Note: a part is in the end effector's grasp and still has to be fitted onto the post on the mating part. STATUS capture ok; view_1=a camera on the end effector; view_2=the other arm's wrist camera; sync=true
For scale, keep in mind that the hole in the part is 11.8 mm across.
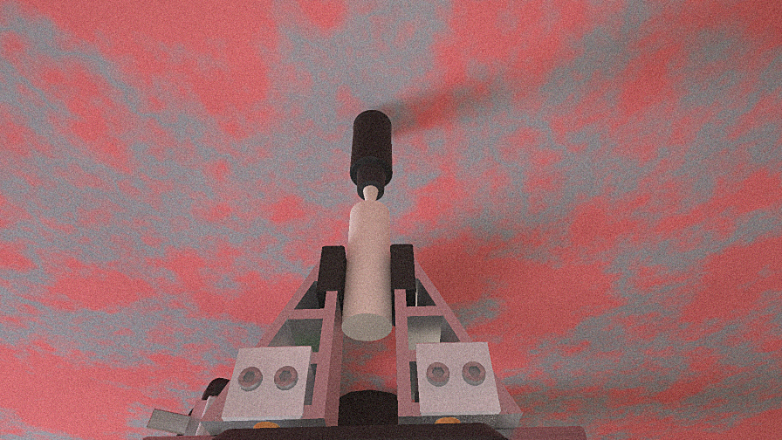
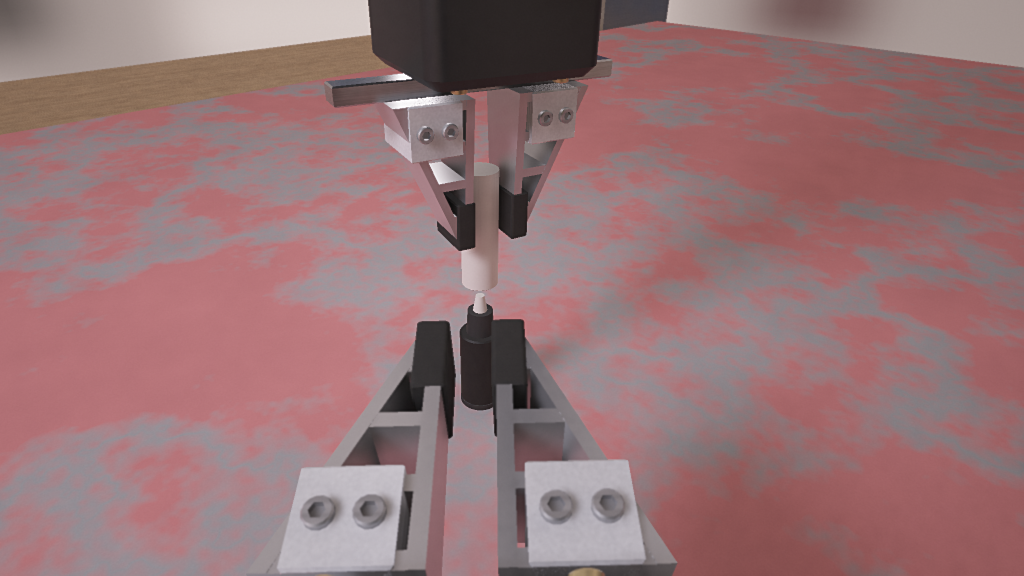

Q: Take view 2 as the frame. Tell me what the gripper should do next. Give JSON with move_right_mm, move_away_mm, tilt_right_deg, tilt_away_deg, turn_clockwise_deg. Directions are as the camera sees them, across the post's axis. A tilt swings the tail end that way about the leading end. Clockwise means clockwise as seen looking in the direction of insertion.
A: {"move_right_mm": 0.0, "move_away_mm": 0.0, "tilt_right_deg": 0, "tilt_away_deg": 0, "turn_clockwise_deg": 0}
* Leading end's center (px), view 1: (370, 214)
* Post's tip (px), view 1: (370, 203)
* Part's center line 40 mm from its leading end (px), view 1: (367, 310)
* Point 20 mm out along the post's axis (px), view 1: (369, 243)
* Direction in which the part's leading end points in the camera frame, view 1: [-0.02, -0.69, 0.72]
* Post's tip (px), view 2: (480, 295)
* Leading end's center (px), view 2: (480, 282)
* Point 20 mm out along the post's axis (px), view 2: (479, 249)
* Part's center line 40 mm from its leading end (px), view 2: (479, 183)
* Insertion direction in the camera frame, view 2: [-0.02, 0.86, 0.51]
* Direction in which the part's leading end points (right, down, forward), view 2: [-0.02, 0.86, 0.51]
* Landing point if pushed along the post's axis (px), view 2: (480, 295)
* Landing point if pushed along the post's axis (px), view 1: (370, 203)
